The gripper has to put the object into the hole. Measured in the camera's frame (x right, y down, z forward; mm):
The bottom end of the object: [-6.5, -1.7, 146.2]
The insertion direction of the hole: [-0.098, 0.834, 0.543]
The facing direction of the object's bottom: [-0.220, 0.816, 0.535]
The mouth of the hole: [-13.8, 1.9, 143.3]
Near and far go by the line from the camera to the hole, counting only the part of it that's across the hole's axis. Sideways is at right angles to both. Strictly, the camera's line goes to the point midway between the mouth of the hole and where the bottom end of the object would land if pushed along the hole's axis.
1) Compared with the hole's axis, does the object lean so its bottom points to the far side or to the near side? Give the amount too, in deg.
0°

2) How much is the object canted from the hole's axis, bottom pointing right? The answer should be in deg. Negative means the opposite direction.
-7

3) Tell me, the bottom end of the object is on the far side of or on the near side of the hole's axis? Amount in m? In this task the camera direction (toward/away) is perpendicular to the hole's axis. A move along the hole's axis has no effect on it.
0.0043 m to the far side

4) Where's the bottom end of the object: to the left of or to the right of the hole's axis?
Right
